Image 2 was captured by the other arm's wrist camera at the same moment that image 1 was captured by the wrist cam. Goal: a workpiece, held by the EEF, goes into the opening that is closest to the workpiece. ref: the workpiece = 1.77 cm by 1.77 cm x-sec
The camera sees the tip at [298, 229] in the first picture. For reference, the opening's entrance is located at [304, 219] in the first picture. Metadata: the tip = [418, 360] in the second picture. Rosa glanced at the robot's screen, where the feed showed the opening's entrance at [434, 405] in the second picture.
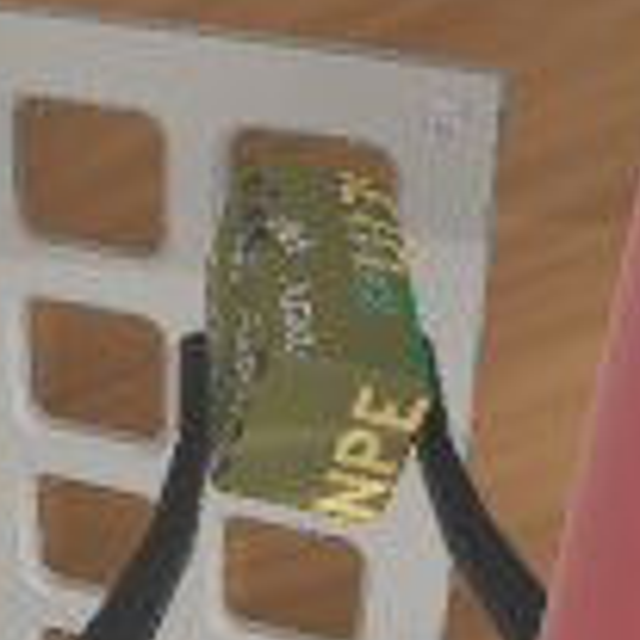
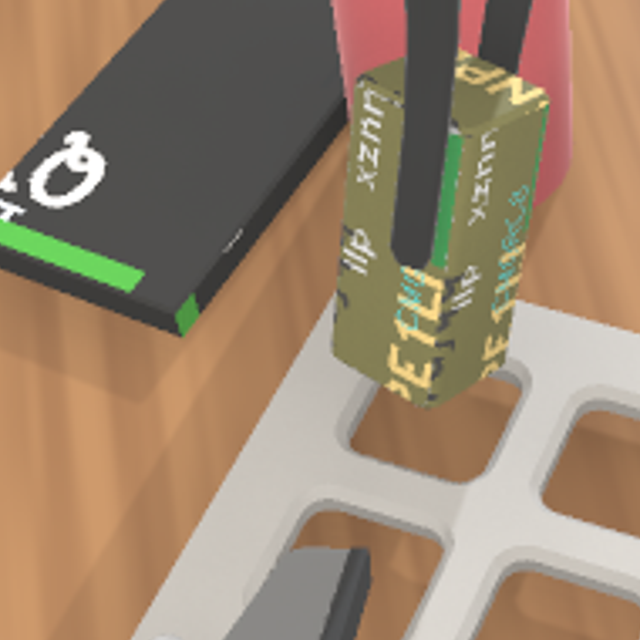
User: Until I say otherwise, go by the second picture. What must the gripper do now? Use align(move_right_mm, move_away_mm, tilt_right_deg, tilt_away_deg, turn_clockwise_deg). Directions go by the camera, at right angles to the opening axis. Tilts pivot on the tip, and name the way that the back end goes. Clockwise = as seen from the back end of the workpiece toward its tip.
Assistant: align(1.3, -2.3, -13, -15, -16)
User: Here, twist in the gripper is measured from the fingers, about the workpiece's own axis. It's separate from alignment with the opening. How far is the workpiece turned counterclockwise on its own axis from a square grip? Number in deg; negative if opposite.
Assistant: -16
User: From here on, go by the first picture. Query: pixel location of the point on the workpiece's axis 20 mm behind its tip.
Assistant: [308, 329]
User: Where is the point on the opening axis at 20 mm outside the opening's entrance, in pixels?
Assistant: [251, 297]
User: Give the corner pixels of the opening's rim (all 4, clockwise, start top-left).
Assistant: [224, 129], [393, 155], [381, 308], [221, 280]
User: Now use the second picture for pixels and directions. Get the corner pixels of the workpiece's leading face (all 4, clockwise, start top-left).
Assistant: [331, 356], [409, 312], [503, 364], [428, 411]
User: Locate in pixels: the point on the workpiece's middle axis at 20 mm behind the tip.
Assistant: [436, 226]
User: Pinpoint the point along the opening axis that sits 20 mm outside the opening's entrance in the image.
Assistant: [421, 305]
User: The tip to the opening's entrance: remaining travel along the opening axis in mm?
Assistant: 7.0 mm
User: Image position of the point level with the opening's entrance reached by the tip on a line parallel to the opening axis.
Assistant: [423, 393]
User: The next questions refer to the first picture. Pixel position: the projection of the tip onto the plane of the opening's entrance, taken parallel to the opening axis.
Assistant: [316, 204]
